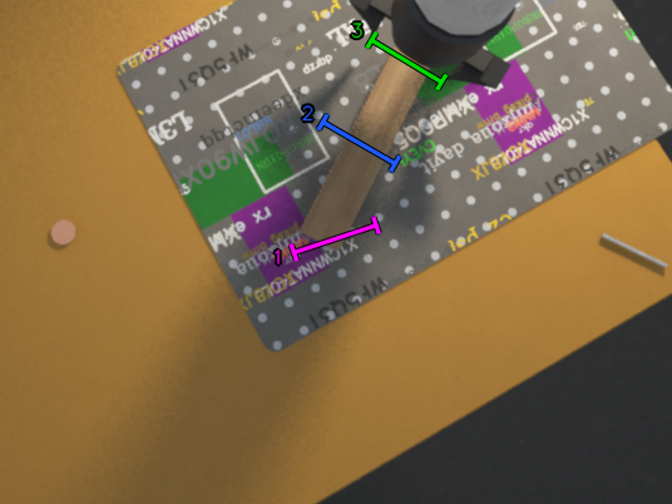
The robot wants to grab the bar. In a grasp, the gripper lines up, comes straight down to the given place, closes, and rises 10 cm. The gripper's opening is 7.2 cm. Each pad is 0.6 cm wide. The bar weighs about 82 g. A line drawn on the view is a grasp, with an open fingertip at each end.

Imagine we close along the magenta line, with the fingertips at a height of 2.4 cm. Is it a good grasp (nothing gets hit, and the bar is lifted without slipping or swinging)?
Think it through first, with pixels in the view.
Open fingertips: (293, 252) and (376, 225)
Way in: clear.
Between the pads: nothing. They close 0.2 cm short of it.
Answer: No.
